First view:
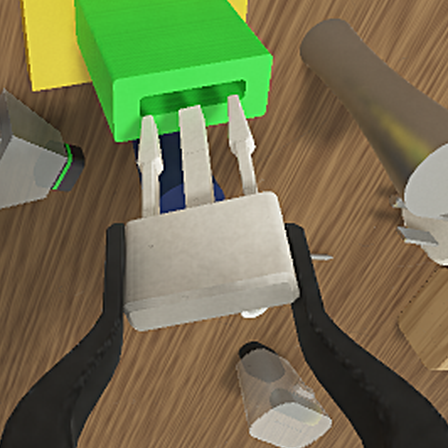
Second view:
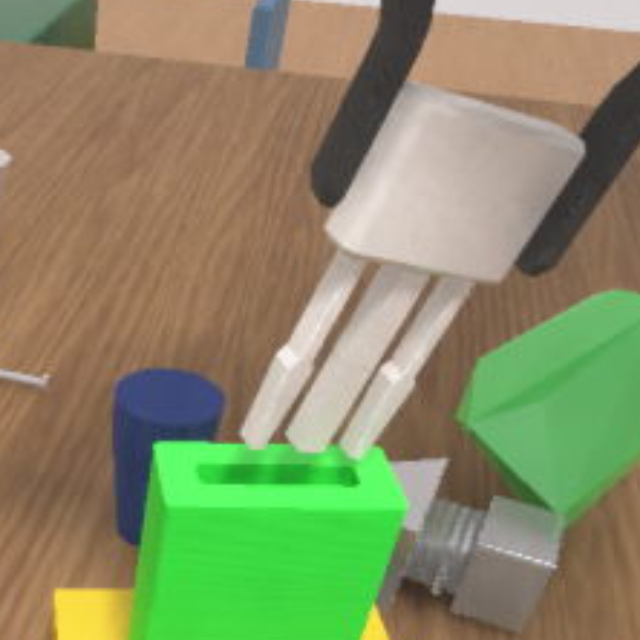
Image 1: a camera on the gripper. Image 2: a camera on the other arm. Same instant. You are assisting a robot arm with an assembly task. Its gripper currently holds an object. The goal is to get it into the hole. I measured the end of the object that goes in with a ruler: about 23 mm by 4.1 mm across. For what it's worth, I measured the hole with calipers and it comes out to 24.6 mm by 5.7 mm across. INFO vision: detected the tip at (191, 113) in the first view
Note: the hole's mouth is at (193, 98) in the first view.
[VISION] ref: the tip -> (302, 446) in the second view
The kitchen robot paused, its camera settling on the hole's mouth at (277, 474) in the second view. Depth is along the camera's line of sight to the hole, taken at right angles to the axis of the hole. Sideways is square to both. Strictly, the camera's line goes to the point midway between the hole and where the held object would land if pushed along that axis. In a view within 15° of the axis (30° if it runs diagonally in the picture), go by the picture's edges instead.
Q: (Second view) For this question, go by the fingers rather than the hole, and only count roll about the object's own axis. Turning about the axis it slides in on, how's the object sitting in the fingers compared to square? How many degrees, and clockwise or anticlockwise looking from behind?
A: 17 degrees anticlockwise

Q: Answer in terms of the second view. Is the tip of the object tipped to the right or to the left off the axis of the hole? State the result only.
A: left

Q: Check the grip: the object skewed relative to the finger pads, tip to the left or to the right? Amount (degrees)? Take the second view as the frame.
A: 0°

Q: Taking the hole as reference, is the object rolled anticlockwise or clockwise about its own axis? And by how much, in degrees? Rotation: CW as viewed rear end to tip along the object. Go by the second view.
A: 17° anticlockwise
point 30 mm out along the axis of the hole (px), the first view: (248, 194)
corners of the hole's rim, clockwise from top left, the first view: (139, 97), (246, 78), (244, 99), (139, 118)
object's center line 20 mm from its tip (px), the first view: (198, 180)
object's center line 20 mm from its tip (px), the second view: (374, 324)
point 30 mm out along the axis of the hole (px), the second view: (323, 282)
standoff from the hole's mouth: 0.5 cm
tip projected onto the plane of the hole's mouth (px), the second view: (294, 477)
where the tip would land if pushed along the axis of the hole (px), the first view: (183, 98)
